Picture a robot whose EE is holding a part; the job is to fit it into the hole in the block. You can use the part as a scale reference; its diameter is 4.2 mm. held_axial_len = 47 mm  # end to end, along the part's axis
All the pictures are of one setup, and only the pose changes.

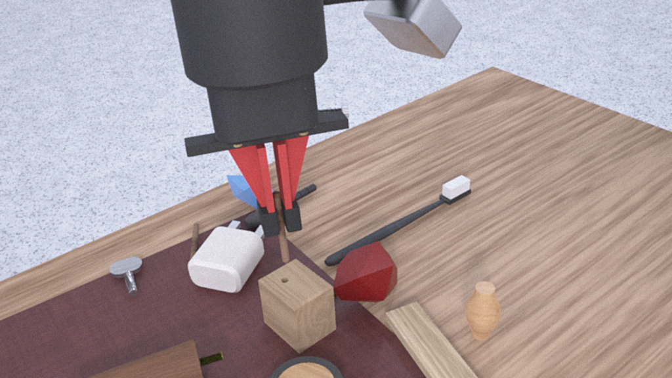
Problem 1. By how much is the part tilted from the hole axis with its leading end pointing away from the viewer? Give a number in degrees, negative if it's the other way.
-6

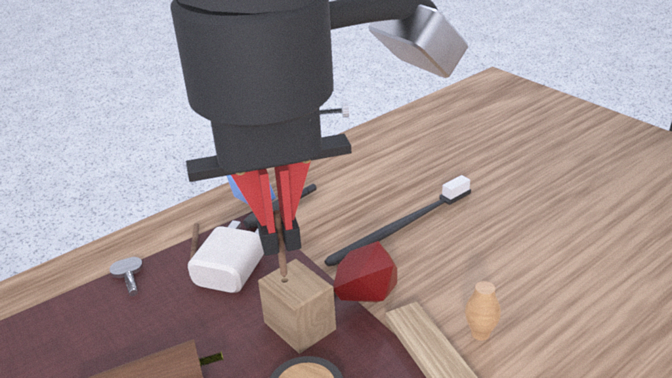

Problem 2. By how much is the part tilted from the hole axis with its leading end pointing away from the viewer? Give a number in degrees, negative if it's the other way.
0

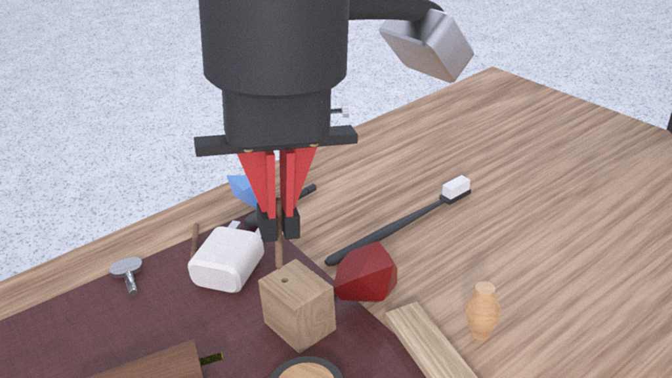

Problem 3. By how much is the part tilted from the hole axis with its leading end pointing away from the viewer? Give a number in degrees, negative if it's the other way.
-5

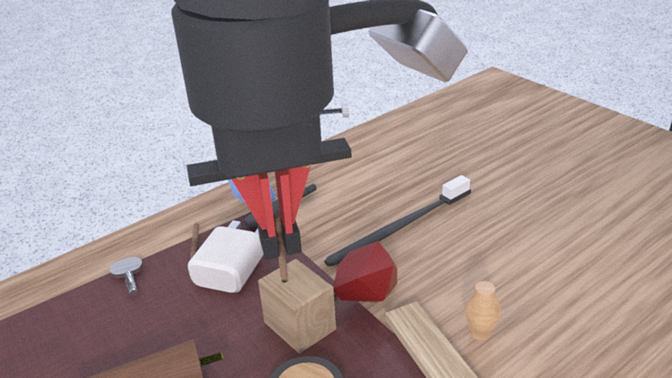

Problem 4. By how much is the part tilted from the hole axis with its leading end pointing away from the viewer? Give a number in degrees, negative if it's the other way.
0

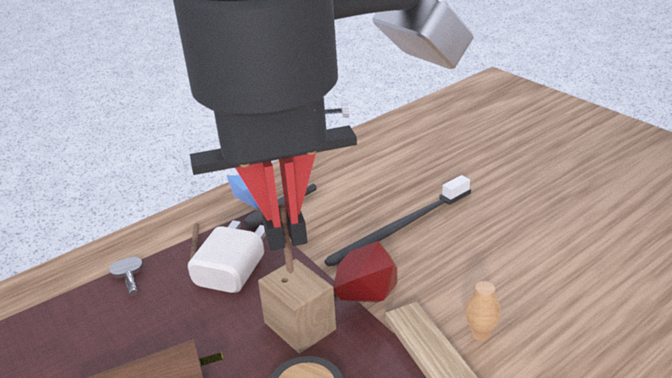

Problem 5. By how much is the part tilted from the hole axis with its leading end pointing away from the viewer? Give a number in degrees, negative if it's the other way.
-1

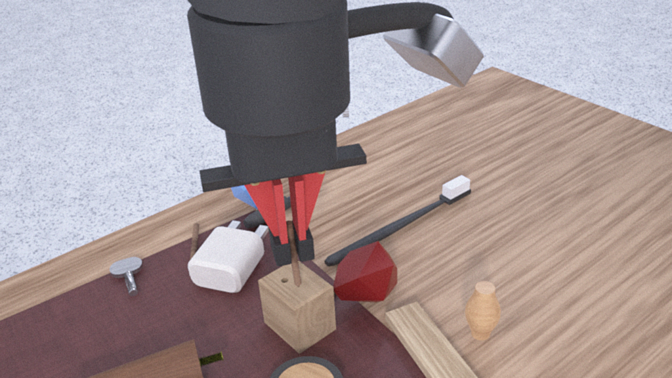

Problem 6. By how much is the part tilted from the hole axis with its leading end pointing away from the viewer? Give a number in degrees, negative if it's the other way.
0

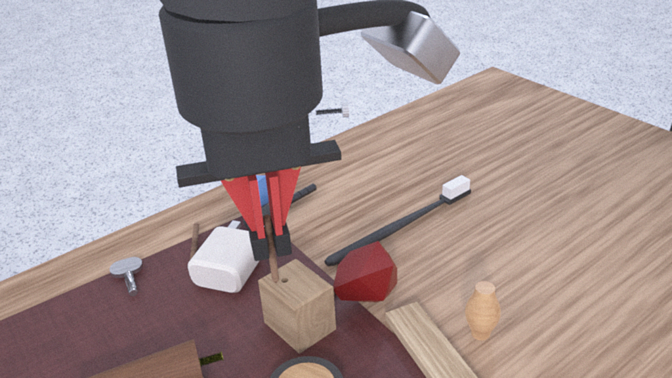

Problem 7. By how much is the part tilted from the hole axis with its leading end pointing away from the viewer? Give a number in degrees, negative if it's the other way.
-2

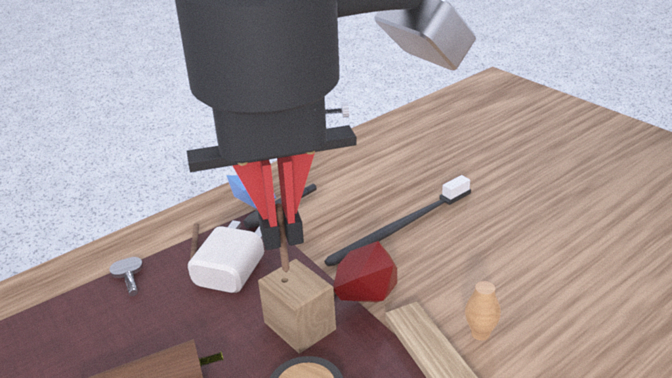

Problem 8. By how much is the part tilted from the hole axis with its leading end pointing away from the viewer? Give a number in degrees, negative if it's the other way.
0
